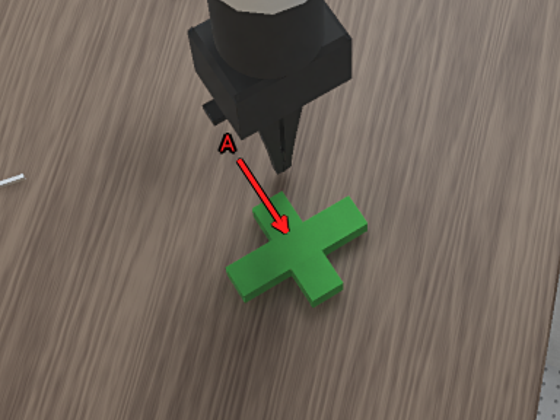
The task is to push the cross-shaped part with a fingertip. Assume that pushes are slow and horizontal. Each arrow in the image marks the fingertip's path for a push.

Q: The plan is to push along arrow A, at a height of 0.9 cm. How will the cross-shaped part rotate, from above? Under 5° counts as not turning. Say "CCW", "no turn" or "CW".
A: no turn
